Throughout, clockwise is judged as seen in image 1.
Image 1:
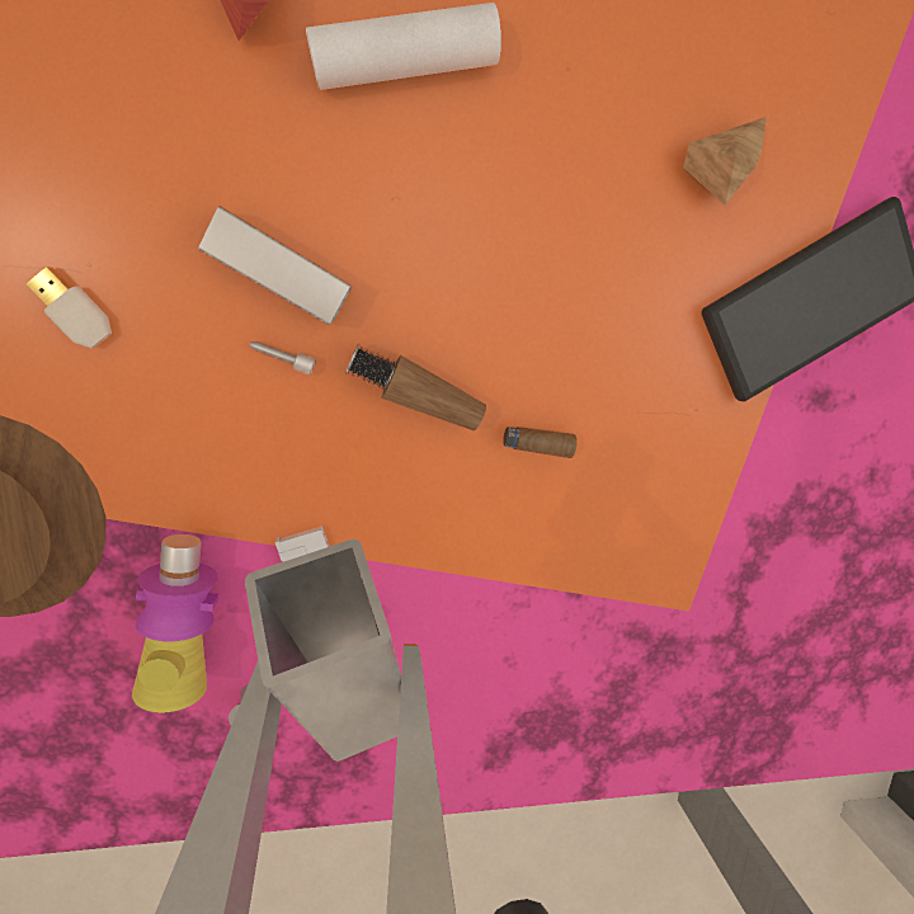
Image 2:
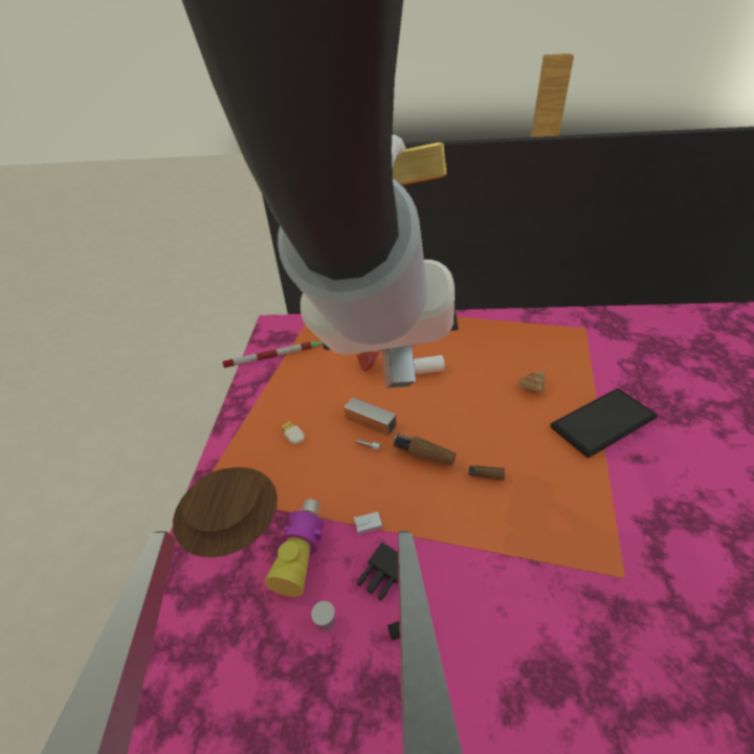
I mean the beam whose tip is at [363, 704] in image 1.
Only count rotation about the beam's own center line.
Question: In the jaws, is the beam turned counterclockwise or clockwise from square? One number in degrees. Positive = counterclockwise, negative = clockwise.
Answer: 21.7
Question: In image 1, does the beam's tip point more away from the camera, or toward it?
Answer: away
